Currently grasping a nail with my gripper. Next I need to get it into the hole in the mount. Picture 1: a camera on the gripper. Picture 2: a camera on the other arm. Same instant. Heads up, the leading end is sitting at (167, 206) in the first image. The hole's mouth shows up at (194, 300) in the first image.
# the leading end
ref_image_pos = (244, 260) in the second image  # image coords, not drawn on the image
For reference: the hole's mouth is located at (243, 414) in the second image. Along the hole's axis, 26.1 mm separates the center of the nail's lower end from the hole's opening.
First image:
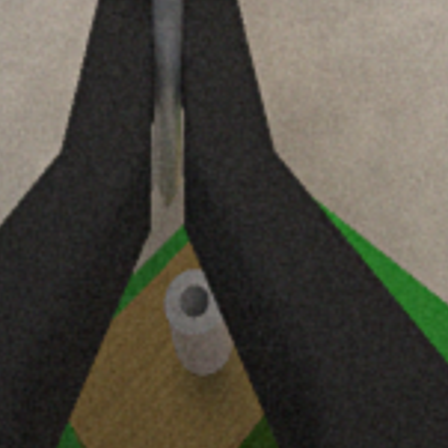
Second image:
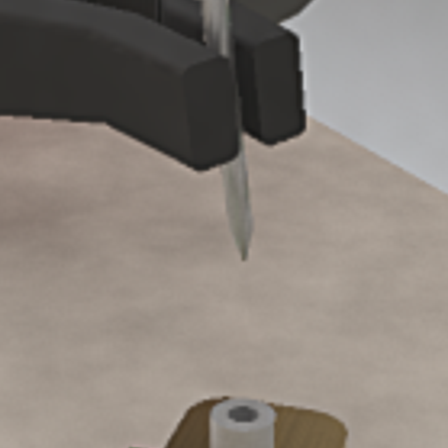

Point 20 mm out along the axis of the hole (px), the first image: (176, 222)
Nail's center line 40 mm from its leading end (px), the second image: (215, 7)
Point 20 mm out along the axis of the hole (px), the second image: (246, 301)
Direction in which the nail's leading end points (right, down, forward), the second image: [0.08, 0.85, 0.53]
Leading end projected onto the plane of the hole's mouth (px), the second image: (240, 409)
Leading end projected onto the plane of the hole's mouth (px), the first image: (192, 311)

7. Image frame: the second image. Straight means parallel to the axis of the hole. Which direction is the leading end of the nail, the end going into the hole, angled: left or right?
right

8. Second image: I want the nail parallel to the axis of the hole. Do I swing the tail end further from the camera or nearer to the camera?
Further

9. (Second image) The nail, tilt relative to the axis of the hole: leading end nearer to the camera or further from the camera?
Further

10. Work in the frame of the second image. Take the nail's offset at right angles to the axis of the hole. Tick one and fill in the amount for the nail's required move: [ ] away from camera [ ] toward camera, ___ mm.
Toward camera, 1.5 mm

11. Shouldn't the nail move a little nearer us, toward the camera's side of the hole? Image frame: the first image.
No

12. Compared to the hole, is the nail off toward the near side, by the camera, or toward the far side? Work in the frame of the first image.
Toward the near side, 1.4 mm.
